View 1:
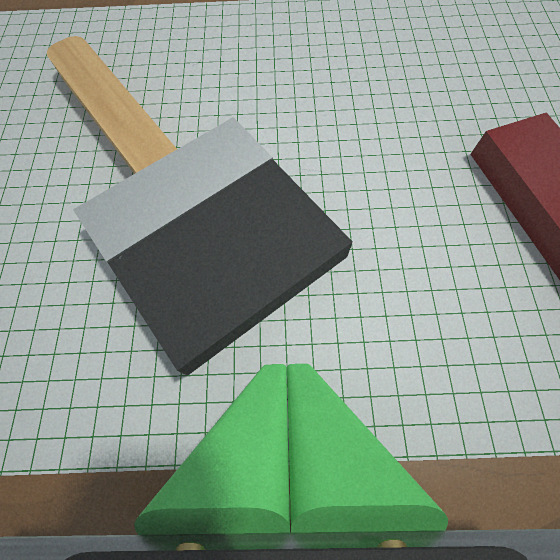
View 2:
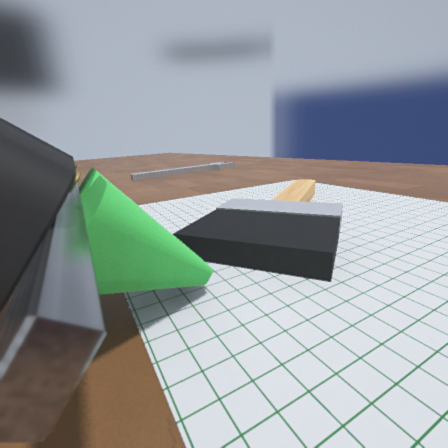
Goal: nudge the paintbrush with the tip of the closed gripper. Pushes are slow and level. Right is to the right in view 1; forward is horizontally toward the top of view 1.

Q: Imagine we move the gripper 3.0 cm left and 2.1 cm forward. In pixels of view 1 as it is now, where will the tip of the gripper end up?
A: (195, 305)

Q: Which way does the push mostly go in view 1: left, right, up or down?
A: left

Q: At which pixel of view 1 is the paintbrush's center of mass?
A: (177, 190)

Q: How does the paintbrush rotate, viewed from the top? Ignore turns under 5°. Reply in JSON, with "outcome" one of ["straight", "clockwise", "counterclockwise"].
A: {"outcome": "clockwise"}
